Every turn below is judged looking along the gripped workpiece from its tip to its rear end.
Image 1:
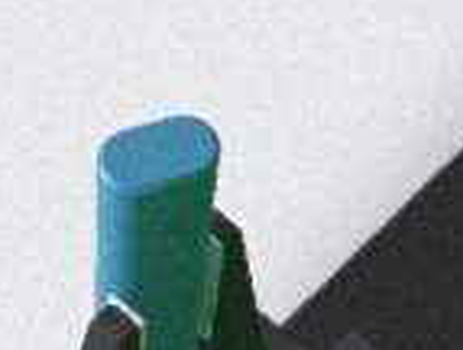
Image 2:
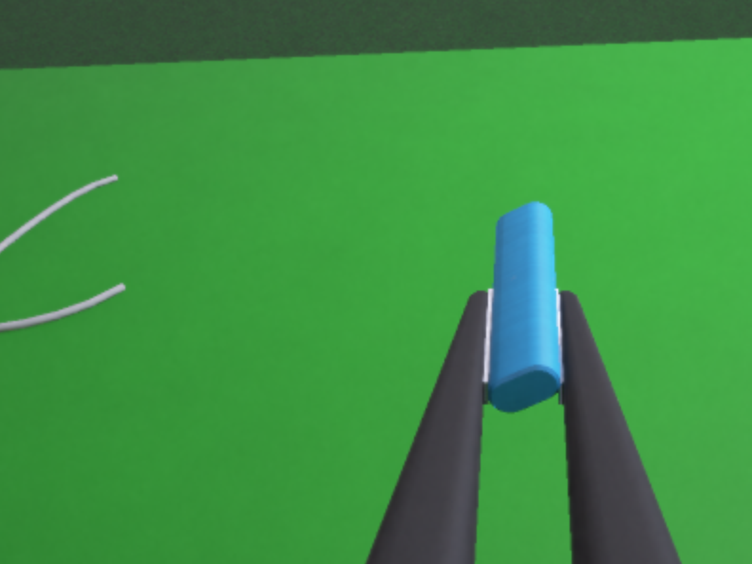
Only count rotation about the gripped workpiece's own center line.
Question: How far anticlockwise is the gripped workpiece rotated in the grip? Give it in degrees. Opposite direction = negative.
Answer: -28.3
